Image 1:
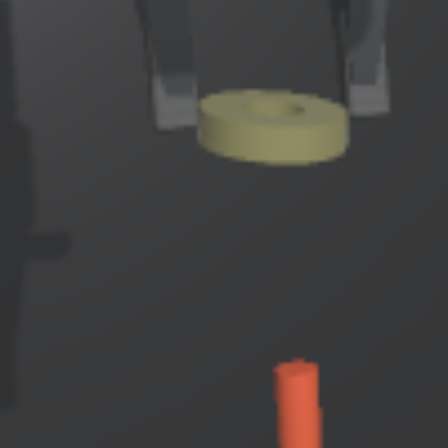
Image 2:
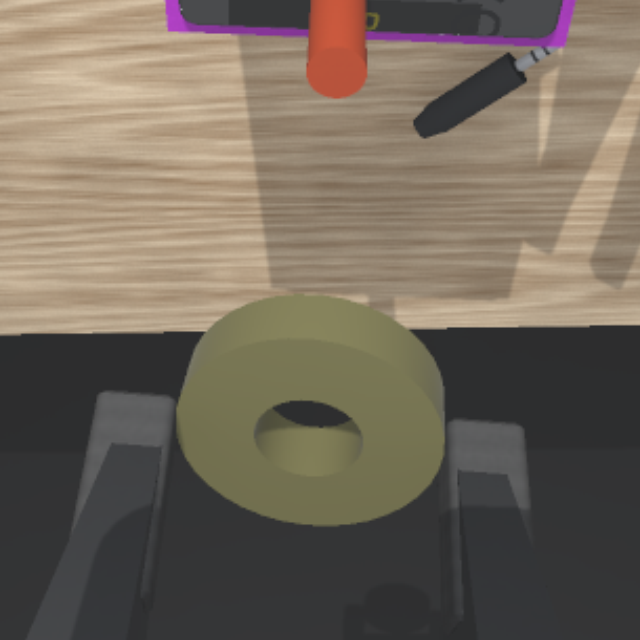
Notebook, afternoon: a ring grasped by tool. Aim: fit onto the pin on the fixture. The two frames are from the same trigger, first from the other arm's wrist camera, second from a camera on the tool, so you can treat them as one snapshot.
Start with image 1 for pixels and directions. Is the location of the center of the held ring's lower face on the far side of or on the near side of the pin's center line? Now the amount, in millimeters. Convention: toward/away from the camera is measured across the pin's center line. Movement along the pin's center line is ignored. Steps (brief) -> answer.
Image 1: leading end at (271, 143), pin at (296, 368)
Image 2: leading end at (315, 391), pin at (336, 73)
Let g be the gap along the axis, d the offset away from image 1's camera, and s the offset to the right in image 1
s ≈ -2.3 mm
In image 1 it looks 41.9 mm out along the axis: 0.95 g + 0.32 d = 41.9
In image 2 it looks 33.8 mm out along the axis: 0.55 g + 0.8 d - 0.22 s = 33.8
Solving: g = 39.2 mm, d = 14.7 mm
Answer: far side, 14.7 mm
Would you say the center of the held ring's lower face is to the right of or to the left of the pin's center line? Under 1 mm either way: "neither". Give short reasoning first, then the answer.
Leading end at (271, 143), pin at (296, 368)
Gap along the axis ≈ 39.3 mm
Pushed straight on, it lands at (282, 345)
Its miss has a component of 12.3 px left
Scale that way ≈ 5.34 px/mm
Offset = 12.3 / 5.34 = 2.3 mm
Answer: left
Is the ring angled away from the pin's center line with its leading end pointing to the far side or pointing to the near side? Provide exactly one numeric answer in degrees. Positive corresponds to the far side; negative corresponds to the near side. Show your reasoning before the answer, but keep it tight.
If it were straight, the ring would be seen about 80° from end-on
It's seen about 75° from end-on
Its tail end leans 80 - 75 = 5° to the near side, so its leading end points to the far side
Answer: 5
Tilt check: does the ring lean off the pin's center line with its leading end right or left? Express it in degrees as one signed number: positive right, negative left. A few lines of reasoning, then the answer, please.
Leading end at (271, 143)
10 mm back along its center line: (274, 91)
If it were straight, that would be at (269, 90)
The difference has a component of 5.6 px right
At about 5.48 px/mm, that's 5.6 / 5.48 = 1.0 mm
Its tail end leans asin(1.0 / 10) = 6° that way, so its leading end points left
Answer: -6
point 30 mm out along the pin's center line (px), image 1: (288, 208)
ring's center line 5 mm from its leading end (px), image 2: (310, 426)
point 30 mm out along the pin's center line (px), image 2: (333, 233)
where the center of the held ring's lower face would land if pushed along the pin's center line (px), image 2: (323, 162)
